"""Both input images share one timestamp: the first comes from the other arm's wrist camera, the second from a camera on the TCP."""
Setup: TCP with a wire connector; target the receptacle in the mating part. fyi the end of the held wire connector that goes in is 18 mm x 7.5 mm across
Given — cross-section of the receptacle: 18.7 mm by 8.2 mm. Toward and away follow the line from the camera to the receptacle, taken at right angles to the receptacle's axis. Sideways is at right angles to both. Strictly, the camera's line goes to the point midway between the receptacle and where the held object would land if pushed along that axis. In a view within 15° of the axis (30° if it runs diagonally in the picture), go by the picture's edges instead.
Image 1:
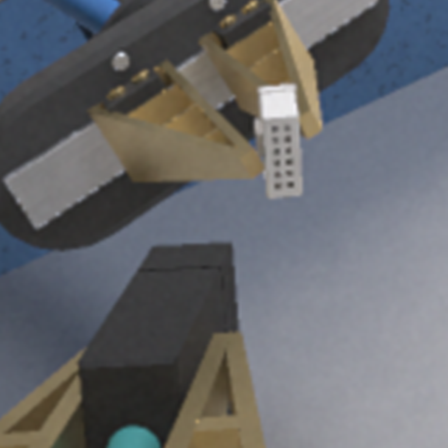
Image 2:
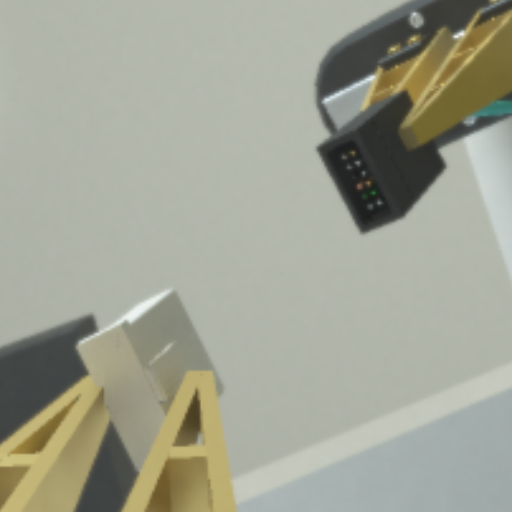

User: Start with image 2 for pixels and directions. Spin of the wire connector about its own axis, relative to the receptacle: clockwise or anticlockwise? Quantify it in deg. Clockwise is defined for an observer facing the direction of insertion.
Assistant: Anticlockwise, 1 deg
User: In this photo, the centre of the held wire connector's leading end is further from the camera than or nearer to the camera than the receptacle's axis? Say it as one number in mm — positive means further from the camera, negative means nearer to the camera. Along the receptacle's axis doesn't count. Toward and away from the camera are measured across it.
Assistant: 2
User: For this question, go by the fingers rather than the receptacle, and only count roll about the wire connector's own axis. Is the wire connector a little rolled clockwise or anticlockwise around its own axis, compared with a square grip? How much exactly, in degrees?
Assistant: Anticlockwise, 26 deg
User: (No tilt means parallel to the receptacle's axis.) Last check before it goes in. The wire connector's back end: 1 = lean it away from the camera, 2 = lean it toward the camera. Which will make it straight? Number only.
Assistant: 1
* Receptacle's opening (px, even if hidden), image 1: [198, 316]
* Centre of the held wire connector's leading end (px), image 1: [282, 157]
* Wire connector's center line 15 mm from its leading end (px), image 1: [279, 131]
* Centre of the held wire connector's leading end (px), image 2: [181, 347]
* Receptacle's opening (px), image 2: [358, 182]
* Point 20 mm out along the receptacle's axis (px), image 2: [320, 218]
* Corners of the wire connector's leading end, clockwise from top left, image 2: [136, 305], [174, 286], [226, 390], [188, 408]
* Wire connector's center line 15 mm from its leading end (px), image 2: [136, 390]
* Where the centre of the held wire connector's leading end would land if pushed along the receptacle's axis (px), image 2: [353, 185]
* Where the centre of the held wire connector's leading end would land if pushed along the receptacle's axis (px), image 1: [210, 316]
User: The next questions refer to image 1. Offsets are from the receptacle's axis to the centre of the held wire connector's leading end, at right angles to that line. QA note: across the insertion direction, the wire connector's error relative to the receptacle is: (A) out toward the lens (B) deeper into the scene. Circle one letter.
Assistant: A
